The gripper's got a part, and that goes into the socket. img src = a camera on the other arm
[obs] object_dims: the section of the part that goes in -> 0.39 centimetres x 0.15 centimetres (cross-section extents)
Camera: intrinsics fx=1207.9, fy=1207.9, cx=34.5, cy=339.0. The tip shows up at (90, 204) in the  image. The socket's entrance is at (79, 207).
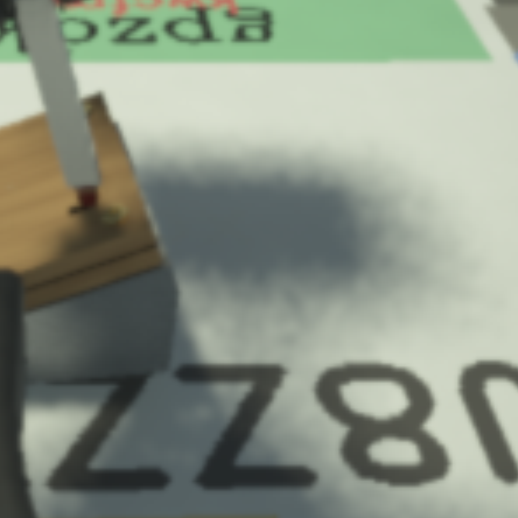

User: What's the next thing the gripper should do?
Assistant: Tilt the part's rear end 3 degrees to the left, pivoting on its tip. Roll it 20 degrees anticlockwise, as seen from its rear end. Move the part 2 mm to the left and 1 mm away from the viewer. Then slide it straight in.
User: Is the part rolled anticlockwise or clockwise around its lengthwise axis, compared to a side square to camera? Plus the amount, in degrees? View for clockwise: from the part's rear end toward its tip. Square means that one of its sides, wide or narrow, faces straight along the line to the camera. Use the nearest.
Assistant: Unclear from this view: probably between 55 degrees clockwise and 7 degrees anticlockwise. A closer look or another angle would help.
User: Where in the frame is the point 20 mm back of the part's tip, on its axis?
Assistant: (65, 114)
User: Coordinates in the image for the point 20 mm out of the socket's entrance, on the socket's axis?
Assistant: (48, 121)
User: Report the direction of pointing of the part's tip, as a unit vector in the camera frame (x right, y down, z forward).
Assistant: [0.25, 0.70, 0.67]
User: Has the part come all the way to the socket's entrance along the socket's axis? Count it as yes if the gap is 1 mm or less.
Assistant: Yes
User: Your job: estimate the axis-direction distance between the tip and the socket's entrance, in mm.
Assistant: 1
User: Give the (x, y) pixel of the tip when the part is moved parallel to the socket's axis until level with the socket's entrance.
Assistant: (91, 206)
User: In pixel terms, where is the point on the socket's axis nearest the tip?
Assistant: (79, 205)
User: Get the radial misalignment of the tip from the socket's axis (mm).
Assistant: 2
